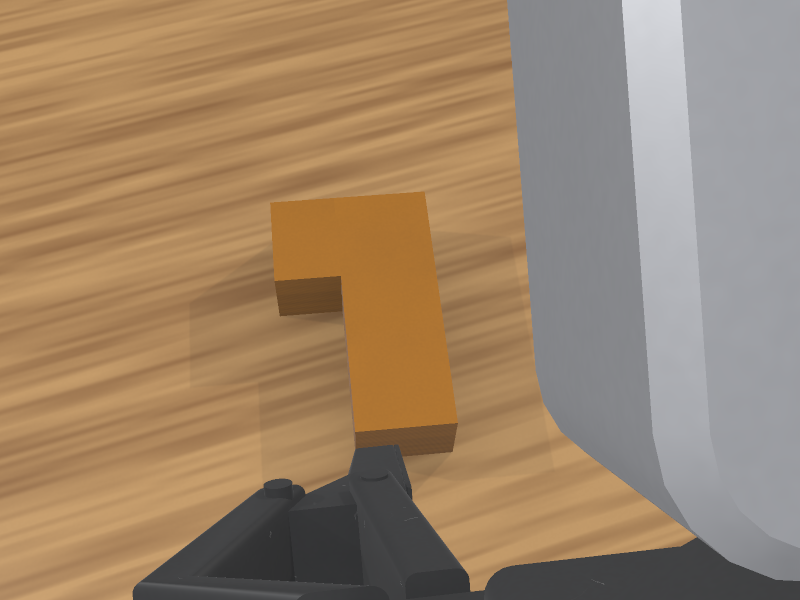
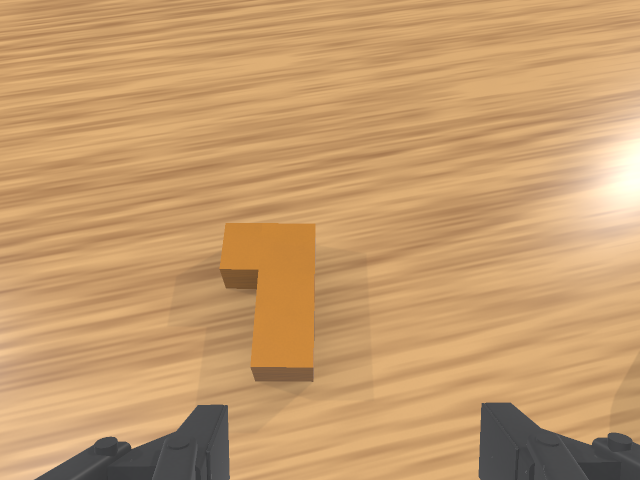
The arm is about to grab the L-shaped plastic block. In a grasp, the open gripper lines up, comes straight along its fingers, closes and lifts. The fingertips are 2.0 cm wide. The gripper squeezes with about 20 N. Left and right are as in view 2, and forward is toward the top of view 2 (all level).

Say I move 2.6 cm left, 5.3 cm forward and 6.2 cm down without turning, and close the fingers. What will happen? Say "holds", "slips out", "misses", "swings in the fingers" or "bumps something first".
misses

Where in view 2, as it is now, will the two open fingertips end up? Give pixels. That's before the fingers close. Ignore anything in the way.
(201, 336) and (355, 335)
